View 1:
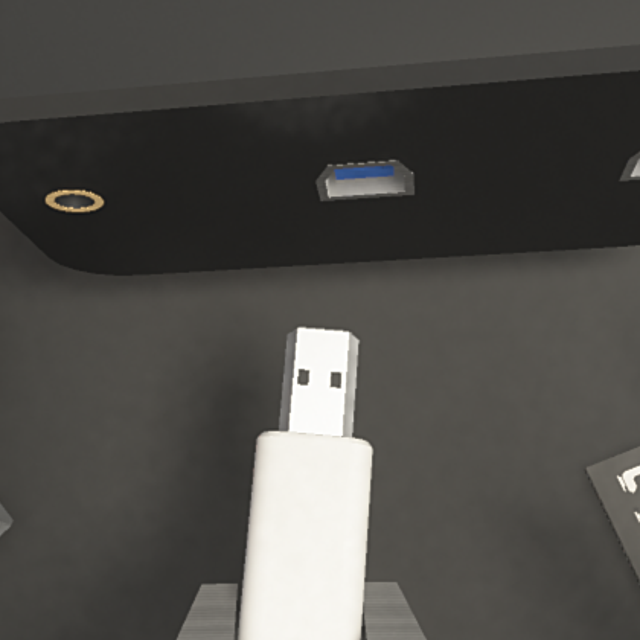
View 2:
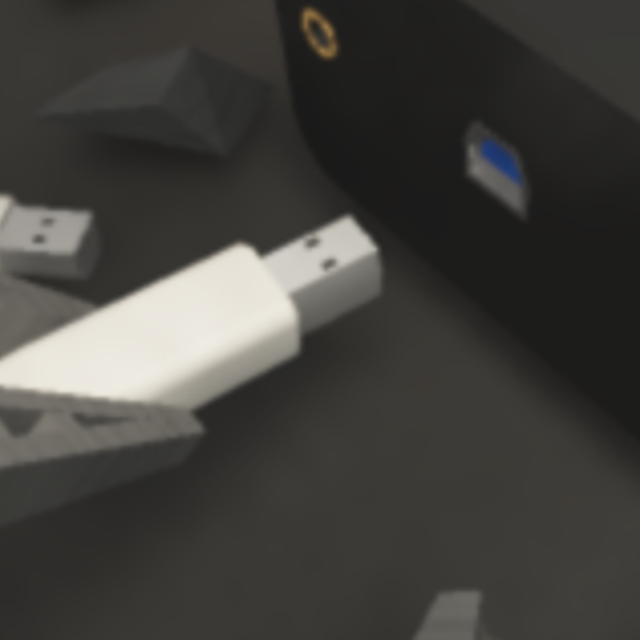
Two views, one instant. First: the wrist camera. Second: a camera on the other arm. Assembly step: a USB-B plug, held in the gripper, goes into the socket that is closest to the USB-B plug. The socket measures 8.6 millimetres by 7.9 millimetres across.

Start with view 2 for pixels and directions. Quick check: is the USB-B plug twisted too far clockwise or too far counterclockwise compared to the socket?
clockwise

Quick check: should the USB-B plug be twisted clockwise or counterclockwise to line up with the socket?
counterclockwise

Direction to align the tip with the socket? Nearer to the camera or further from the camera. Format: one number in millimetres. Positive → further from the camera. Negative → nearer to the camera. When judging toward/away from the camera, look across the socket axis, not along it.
-9

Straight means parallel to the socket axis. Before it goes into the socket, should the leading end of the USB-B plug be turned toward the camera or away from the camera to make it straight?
away

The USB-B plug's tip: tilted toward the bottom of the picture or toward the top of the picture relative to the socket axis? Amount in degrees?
down, 6.1 deg

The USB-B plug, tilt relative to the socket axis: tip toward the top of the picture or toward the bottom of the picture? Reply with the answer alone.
down
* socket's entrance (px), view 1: x=364, y=180
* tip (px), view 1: x=322, y=337
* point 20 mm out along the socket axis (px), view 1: x=373, y=358
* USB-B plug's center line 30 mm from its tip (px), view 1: x=301, y=613
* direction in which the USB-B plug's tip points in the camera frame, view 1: [0.10, -0.95, 0.31]
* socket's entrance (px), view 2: x=495, y=168
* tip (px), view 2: x=363, y=251
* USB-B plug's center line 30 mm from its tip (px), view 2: x=121, y=373
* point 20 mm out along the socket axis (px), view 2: x=359, y=257
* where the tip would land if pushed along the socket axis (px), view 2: x=464, y=185
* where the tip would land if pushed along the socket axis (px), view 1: x=318, y=207

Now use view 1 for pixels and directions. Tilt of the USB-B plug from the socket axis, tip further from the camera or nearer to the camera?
further

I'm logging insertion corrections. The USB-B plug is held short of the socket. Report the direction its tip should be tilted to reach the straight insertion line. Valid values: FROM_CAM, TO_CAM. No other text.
TO_CAM

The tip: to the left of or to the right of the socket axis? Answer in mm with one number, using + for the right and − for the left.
-5
